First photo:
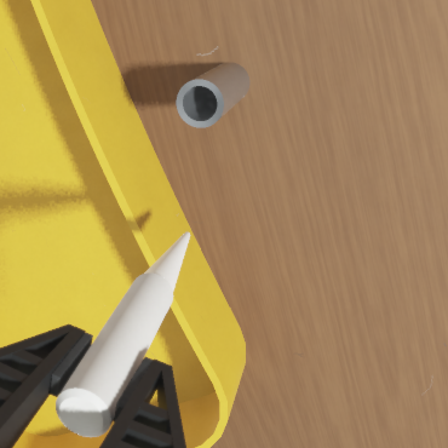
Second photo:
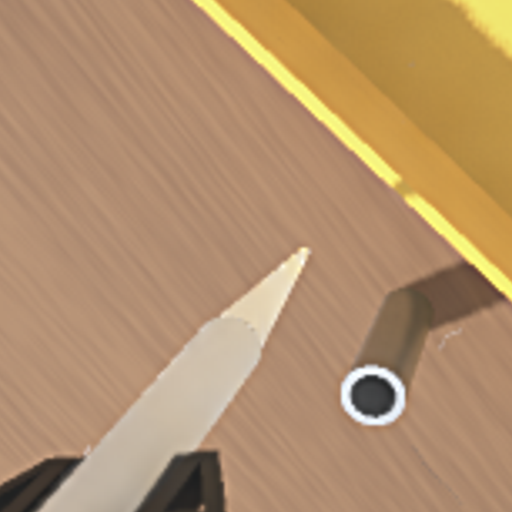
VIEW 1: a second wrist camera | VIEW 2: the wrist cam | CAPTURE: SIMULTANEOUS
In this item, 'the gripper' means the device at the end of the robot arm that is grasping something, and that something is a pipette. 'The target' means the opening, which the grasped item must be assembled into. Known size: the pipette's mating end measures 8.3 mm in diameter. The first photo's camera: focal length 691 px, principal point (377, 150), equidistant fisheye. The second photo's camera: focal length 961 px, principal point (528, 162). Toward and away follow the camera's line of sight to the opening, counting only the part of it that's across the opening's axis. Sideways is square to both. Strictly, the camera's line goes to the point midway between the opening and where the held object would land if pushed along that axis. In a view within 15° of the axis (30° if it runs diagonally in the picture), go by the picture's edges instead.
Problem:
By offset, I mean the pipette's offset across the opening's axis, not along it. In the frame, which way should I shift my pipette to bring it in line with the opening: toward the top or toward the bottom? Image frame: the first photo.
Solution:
top
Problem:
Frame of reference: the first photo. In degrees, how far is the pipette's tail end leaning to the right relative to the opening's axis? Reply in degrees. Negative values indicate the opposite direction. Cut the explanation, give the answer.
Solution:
2
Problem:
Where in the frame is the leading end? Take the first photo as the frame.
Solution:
(187, 234)
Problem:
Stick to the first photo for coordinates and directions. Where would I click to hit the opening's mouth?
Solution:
(199, 103)
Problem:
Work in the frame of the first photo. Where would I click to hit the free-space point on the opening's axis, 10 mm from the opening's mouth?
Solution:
(190, 110)
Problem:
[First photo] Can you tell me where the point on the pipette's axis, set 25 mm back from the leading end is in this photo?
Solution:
(164, 271)
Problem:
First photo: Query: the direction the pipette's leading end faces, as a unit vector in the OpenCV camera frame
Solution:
[-0.05, -0.22, 0.97]
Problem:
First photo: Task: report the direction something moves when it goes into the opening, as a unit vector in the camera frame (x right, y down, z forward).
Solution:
[-0.01, -0.23, 0.97]
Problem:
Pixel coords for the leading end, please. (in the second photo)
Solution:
(305, 251)
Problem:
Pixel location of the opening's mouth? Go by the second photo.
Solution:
(373, 396)
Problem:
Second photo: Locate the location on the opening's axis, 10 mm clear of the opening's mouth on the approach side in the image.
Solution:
(362, 422)
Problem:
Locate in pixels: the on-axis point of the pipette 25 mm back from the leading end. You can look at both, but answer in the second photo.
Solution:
(257, 311)
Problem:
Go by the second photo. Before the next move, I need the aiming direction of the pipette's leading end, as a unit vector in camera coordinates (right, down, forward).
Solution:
[0.07, -0.28, 0.96]
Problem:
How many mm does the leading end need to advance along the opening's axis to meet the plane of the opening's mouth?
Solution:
6.6 mm
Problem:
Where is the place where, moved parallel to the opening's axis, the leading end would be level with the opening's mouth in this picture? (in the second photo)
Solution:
(314, 239)
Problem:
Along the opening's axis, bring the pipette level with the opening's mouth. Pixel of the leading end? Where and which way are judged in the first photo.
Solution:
(193, 226)
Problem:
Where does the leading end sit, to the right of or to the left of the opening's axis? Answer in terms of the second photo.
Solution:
Left
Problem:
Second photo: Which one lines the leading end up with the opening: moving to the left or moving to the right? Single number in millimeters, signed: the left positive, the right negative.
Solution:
-24.1
